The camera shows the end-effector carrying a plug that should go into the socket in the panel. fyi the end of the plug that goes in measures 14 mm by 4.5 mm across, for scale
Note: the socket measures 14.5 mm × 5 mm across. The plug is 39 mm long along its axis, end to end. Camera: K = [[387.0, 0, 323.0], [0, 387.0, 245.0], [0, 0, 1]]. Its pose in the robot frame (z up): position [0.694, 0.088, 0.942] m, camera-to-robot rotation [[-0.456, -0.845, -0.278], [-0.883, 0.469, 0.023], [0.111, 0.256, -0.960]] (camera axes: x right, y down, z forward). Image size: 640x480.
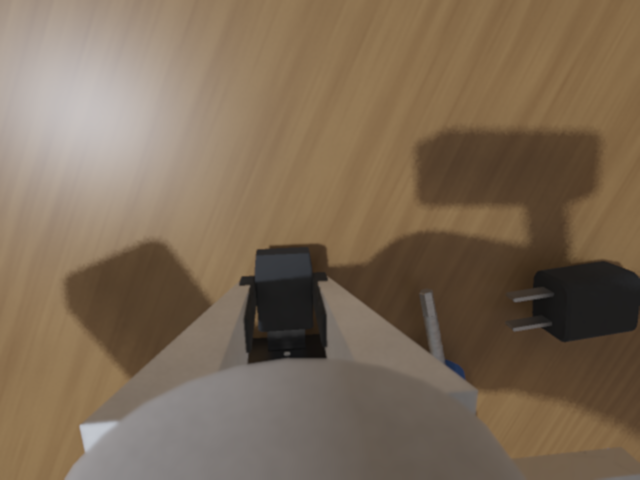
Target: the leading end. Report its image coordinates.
(286, 346)
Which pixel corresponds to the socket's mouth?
(286, 346)
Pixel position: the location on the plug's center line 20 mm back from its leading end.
(284, 299)
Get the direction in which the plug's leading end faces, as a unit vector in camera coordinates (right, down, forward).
[0.01, 0.95, 0.30]
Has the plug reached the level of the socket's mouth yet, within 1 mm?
Yes
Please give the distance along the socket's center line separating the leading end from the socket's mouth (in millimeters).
0.3
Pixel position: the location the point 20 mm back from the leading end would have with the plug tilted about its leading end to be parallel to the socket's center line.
(284, 298)
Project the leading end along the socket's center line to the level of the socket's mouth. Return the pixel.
(286, 347)
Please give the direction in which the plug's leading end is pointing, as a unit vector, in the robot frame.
[-0.89, 0.45, -0.05]
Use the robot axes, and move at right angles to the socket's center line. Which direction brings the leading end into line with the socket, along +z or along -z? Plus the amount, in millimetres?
0.1 mm -z
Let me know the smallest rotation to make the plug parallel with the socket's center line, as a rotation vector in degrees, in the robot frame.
[1, 2, 0]
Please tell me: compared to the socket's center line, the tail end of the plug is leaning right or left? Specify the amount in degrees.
0 degrees
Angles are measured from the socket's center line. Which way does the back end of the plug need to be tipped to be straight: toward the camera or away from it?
The back end needs to be tipped away from the camera.
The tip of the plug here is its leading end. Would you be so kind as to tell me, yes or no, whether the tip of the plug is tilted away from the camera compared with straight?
Yes
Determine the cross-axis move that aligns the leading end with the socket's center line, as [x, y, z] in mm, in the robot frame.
[0.0, 0.0, -0.1]
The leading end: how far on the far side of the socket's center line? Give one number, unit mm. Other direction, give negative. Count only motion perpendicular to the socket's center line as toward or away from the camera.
-0.1
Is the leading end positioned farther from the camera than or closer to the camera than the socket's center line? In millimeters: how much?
0.1 mm closer
